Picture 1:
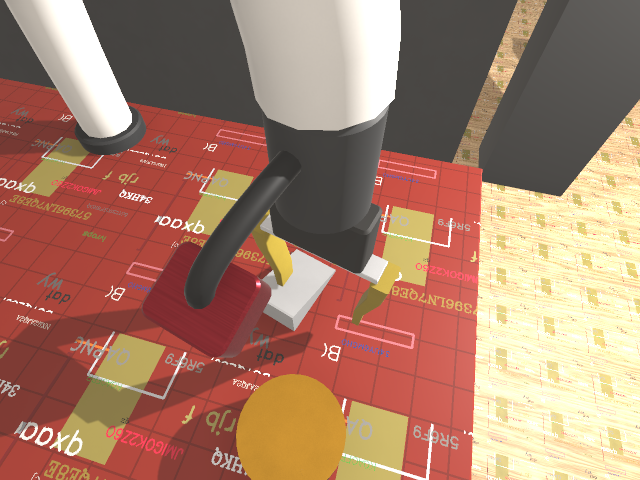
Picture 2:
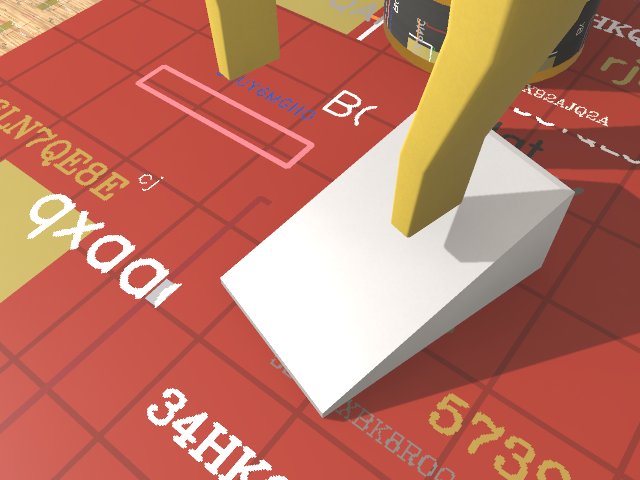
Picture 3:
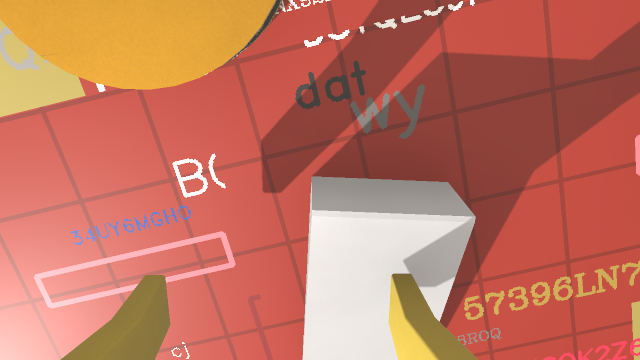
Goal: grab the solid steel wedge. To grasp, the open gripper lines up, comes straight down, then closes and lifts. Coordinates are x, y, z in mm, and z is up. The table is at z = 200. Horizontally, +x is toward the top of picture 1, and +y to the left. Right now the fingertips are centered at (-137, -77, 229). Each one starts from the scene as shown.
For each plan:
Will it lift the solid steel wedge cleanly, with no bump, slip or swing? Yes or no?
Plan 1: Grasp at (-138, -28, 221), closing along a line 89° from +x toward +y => No
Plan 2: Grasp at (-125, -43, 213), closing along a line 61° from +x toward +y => Yes
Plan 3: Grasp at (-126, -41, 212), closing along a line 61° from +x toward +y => Yes
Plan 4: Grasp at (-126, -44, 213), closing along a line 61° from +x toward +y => Yes
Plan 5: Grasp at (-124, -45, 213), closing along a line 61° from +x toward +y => Yes
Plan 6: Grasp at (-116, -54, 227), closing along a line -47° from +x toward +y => No
